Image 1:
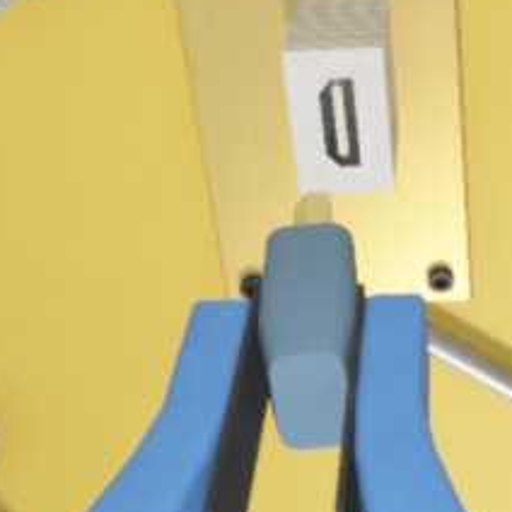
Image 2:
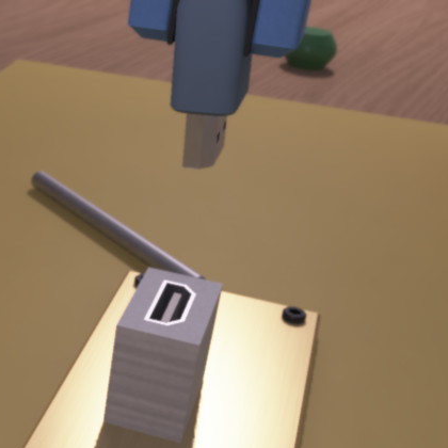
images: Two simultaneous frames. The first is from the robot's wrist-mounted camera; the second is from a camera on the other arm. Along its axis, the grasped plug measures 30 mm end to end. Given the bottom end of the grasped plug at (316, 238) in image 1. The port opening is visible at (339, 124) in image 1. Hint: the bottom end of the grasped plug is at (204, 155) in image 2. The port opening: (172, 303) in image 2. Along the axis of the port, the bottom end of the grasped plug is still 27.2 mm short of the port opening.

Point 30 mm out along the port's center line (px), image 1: (320, 242)
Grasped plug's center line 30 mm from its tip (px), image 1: (311, 401)
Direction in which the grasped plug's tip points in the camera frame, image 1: [-0.08, -0.50, 0.86]
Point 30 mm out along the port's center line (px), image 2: (200, 140)
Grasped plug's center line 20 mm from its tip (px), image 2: (216, 29)
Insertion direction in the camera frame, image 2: [-0.05, 0.87, 0.48]
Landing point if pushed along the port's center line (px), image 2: (179, 301)
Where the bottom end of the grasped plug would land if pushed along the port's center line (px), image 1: (334, 132)

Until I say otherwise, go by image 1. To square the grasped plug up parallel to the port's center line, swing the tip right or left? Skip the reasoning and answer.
Right

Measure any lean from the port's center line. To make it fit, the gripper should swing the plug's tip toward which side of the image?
Right

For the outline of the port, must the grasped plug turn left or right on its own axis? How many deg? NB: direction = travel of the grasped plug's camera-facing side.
0°

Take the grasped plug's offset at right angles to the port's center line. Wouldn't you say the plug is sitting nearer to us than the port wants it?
No

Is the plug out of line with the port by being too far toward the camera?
No

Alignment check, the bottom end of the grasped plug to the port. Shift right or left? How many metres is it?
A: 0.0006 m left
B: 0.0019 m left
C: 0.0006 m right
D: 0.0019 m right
C

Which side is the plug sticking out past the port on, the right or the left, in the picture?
left
